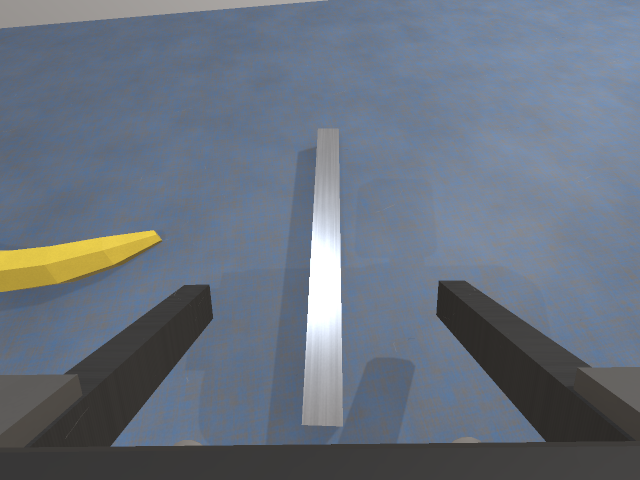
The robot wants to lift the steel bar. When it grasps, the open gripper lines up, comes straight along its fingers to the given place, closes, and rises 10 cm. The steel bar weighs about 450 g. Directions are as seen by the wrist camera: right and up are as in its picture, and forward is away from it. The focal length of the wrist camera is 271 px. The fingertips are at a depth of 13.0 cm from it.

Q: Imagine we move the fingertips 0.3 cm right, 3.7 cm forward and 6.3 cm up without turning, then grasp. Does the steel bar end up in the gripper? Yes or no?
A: No

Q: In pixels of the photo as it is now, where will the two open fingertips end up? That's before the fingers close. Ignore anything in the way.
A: (240, 185) and (414, 182)

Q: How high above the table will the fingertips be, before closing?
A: 3.1 cm

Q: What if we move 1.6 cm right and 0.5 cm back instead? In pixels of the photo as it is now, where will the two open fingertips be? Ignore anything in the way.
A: (243, 302) and (475, 298)
